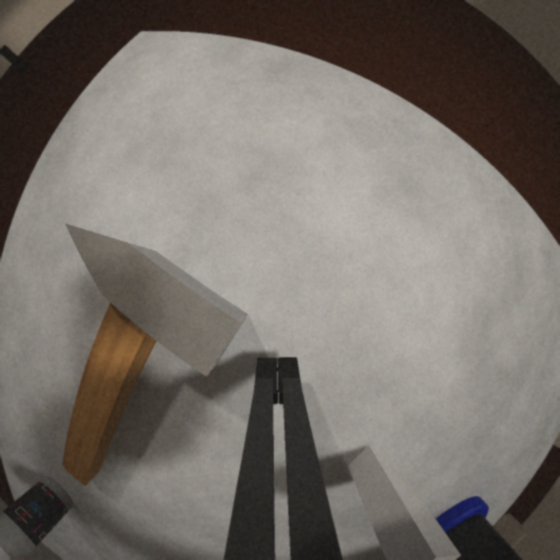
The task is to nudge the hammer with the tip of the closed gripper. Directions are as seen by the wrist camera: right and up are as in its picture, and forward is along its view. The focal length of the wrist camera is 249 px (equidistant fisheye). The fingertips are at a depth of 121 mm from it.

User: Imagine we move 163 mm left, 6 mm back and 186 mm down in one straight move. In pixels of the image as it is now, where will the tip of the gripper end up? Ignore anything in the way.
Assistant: (107, 518)

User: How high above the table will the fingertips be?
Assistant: 13 mm

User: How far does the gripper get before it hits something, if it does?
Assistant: All the way

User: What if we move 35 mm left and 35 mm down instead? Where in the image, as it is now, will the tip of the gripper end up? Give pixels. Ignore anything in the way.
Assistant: (215, 418)
